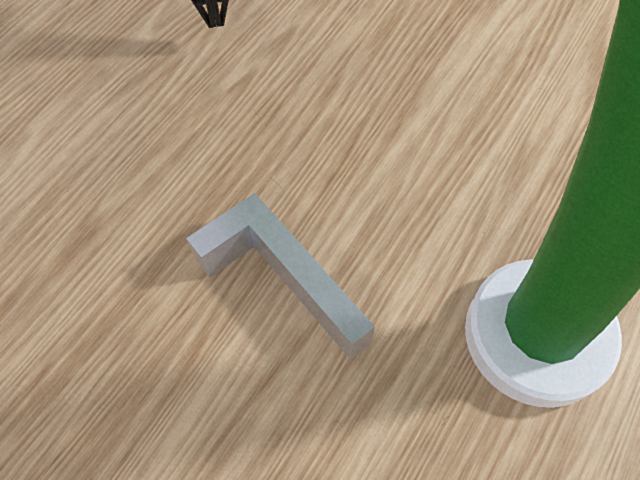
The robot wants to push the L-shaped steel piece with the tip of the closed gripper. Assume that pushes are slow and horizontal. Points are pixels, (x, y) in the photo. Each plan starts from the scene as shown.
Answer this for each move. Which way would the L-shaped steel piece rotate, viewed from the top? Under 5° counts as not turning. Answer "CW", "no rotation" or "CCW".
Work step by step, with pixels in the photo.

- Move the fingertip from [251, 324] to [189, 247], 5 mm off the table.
Center of mass: [282, 266]
Looking along the push, its line passes 37 mm left of the center of mass.
Pushing on the left turns it clockwise.
Answer: CW

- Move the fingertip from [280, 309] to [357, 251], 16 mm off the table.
Center of mass: [282, 266]
Looking along the push, its line passes 23 mm right of the center of mass.
Pushing on the right turns it counterclockwise.
Answer: CCW

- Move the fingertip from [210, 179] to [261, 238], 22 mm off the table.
Center of mass: [282, 266]
The line of the push goes through the center of mass.
That leaves almost no lever to turn it.
Answer: no rotation

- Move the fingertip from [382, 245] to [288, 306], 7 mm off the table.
Center of mass: [282, 266]
Looking along the push, its line passes 22 mm left of the center of mass.
Pushing on the left turns it clockwise.
Answer: CW

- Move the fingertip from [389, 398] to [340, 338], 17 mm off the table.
Center of mass: [282, 266]
Looking along the push, its line passes 1 mm left of the center of mass.
That leaves almost no lever to turn it.
Answer: no rotation

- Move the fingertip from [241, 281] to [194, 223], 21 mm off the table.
Center of mass: [282, 266]
Looking along the push, its line passes 27 mm left of the center of mass.
Pushing on the left turns it clockwise.
Answer: CW
